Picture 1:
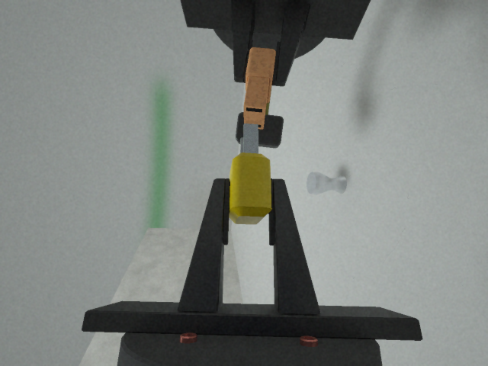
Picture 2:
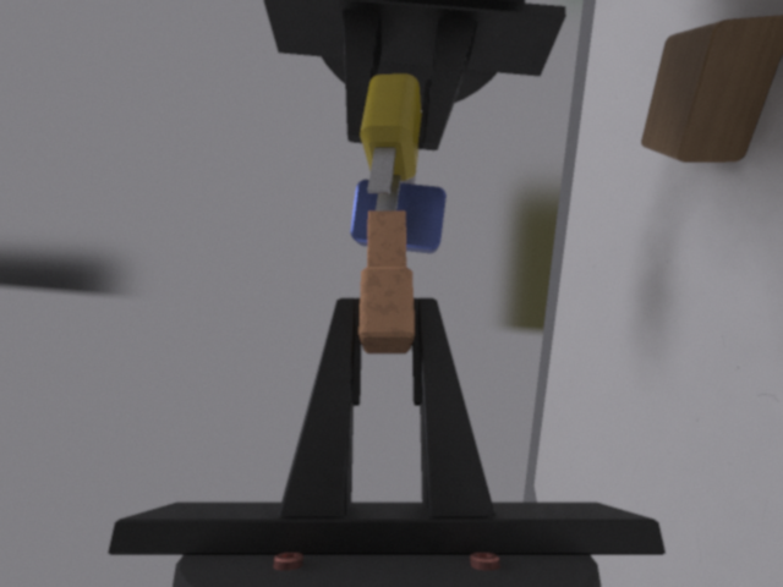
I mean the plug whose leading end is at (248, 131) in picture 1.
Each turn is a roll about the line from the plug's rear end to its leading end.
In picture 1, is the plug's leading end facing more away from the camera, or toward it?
away
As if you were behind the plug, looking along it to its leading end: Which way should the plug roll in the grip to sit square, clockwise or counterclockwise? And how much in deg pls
counterclockwise, 8 degrees
